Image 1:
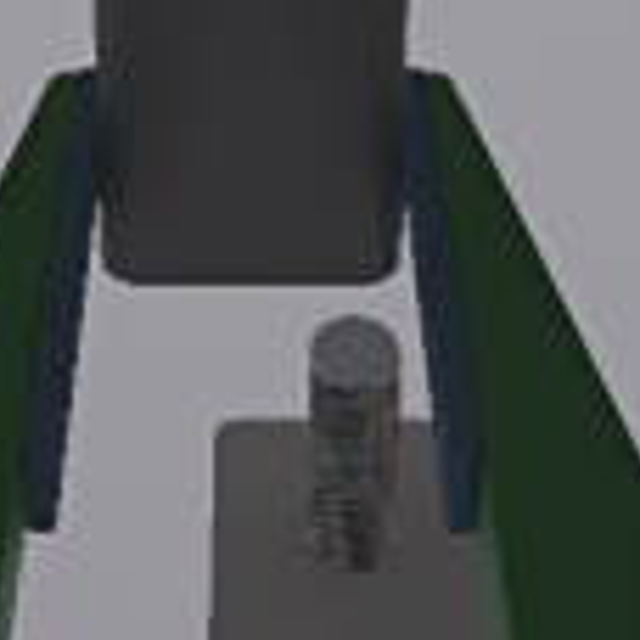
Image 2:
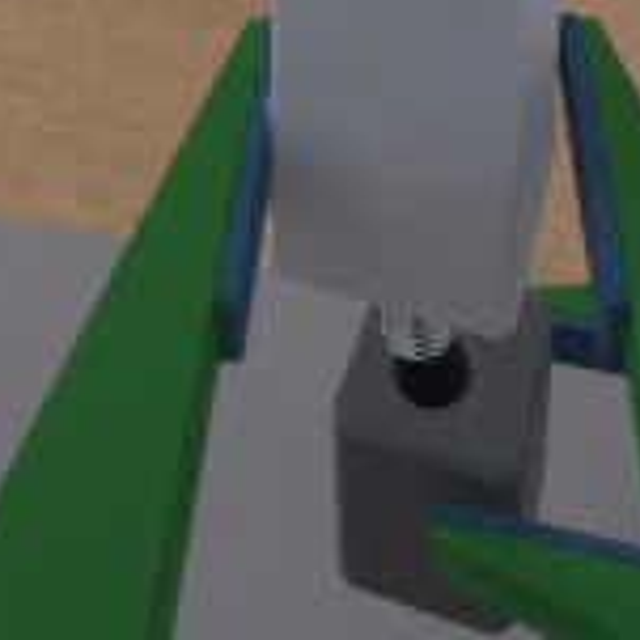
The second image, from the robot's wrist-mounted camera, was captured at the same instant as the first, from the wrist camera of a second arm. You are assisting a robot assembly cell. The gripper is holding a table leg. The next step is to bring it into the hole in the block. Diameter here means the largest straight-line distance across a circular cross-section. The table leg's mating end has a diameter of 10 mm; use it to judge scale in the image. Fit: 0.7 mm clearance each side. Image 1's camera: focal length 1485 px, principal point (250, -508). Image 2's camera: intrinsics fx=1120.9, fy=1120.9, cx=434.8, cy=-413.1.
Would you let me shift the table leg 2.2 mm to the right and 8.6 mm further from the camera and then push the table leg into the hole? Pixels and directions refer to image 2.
Yes. It's already straight, so go ahead.
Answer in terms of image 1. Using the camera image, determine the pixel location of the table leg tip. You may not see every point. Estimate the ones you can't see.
(355, 347)
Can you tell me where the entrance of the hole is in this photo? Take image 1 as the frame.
(270, 179)
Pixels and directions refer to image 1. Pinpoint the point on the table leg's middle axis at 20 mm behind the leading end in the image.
(353, 508)
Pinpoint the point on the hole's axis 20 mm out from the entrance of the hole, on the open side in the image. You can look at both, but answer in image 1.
(269, 346)
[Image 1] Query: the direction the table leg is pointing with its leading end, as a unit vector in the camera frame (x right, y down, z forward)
[0.00, -0.98, -0.20]
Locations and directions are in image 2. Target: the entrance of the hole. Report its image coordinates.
(433, 366)
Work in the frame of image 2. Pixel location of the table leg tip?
(418, 326)
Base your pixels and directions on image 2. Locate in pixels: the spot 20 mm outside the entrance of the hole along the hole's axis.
(434, 267)
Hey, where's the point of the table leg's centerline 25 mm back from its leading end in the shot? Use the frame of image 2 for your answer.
(420, 188)
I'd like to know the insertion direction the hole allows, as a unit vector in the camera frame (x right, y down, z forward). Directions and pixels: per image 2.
[-0.01, 0.94, 0.34]
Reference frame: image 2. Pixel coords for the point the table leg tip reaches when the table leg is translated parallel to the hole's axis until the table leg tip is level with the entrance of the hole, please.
(418, 427)
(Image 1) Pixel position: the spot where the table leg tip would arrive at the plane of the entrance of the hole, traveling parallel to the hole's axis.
(358, 181)
